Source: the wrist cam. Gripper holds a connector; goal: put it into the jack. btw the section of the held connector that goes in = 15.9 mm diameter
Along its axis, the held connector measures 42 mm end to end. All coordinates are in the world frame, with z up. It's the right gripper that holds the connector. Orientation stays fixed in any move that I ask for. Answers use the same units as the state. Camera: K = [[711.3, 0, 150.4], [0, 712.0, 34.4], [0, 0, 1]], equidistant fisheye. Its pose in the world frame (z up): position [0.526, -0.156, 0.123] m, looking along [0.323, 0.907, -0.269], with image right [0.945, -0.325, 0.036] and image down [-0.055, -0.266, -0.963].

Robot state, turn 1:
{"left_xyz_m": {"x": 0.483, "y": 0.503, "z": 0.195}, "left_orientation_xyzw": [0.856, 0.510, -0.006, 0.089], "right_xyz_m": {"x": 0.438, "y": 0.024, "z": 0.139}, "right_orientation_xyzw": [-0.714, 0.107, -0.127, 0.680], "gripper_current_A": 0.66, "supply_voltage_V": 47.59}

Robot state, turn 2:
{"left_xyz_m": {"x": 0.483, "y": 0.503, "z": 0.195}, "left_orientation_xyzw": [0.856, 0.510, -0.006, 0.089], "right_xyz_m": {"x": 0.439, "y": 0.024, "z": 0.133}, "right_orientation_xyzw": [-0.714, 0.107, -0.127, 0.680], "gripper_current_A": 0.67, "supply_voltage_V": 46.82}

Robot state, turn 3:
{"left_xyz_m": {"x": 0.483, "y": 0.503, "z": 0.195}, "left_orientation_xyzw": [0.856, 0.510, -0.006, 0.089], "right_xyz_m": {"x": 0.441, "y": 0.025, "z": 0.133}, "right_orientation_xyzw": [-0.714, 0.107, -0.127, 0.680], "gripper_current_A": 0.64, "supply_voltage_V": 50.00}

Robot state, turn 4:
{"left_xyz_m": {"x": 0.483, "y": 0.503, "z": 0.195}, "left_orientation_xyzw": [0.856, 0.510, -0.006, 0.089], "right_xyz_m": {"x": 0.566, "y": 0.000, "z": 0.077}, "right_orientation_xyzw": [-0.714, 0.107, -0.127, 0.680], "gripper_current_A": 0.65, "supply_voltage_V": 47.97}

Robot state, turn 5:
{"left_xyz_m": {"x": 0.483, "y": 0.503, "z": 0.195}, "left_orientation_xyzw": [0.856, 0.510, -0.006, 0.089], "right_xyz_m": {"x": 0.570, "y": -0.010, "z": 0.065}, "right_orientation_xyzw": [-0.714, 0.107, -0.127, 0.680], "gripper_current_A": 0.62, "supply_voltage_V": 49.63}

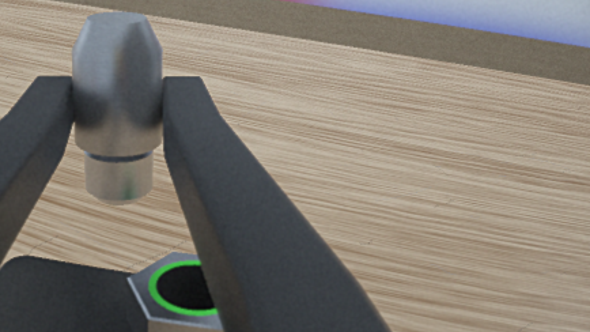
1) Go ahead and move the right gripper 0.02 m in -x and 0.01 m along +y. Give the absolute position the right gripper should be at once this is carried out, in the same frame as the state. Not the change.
{"x": 0.550, "y": 0.000, "z": 0.065}
